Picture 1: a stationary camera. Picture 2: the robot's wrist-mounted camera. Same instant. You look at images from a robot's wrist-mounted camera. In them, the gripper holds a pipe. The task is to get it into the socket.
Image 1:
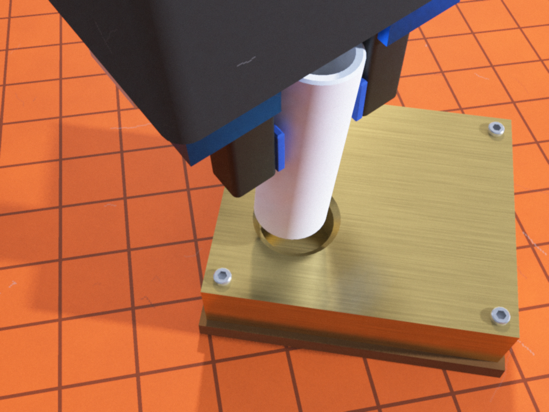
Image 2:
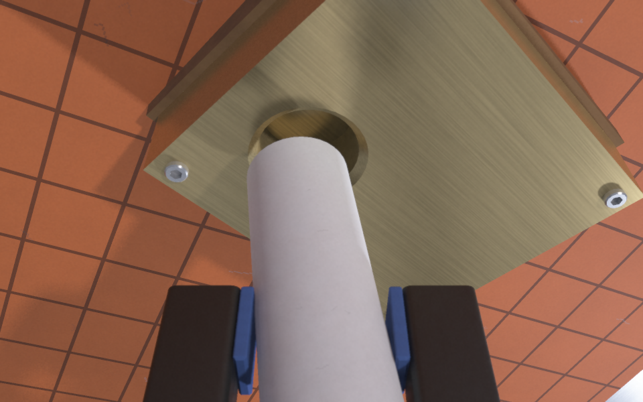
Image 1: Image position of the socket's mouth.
(296, 217)

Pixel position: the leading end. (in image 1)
(290, 208)

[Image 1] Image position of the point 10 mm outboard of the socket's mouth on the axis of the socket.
(297, 200)

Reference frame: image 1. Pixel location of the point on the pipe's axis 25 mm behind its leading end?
(299, 156)

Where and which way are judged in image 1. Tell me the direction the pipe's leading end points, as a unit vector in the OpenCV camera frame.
[-0.08, 0.57, 0.82]

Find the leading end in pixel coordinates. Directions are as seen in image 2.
(297, 177)

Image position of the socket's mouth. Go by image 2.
(308, 157)

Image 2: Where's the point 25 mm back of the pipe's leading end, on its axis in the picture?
(310, 262)

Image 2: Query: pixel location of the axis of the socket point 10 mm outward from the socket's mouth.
(308, 186)

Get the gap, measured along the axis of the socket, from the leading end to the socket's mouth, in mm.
7.4 mm

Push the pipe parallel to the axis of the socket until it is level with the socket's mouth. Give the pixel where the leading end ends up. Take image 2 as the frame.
(297, 156)

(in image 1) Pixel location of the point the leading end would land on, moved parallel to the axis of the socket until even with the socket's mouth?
(289, 220)

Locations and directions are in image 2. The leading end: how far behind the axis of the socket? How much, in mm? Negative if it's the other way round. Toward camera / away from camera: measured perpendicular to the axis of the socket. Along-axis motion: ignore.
-0.3

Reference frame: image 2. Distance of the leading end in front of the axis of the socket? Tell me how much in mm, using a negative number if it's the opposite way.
0.3

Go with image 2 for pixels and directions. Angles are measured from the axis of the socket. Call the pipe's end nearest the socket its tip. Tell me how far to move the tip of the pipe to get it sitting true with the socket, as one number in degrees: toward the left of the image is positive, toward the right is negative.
-6°
